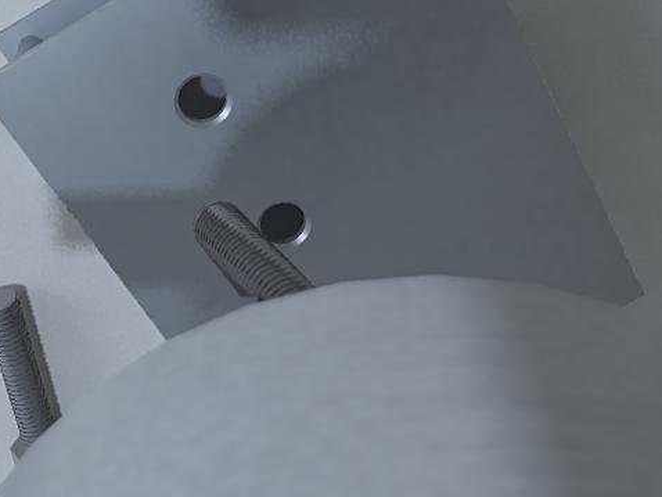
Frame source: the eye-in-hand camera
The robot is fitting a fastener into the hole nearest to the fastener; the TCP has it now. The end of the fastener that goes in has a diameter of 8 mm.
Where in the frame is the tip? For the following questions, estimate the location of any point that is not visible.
(216, 223)
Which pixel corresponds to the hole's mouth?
(203, 101)
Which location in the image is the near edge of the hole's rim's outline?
(197, 78)
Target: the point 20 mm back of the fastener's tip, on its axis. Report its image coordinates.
(263, 276)
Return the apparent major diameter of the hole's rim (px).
50 px
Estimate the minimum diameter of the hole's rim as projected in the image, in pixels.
46 px
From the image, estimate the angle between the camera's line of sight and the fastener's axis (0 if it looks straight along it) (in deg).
27°
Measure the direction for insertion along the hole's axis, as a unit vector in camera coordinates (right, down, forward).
[-0.13, -0.32, 0.94]
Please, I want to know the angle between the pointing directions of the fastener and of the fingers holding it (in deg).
18°
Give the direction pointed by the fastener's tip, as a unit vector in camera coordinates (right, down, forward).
[-0.31, -0.18, 0.93]
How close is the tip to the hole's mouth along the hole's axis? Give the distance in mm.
25.1 mm
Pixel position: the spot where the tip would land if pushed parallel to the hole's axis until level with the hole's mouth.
(198, 154)
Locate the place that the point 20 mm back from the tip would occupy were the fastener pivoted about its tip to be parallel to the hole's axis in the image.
(236, 298)
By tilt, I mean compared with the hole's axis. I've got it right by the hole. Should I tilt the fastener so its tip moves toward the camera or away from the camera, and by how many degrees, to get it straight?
Tip toward the camera, 5°
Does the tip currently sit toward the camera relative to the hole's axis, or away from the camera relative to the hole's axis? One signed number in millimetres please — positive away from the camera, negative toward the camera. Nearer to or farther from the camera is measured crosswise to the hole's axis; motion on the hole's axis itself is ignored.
9.8
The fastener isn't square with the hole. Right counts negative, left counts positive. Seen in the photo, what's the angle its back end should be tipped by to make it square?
12°
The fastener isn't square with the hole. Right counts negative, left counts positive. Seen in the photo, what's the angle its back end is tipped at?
-12°
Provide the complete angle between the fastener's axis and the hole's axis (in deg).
13°
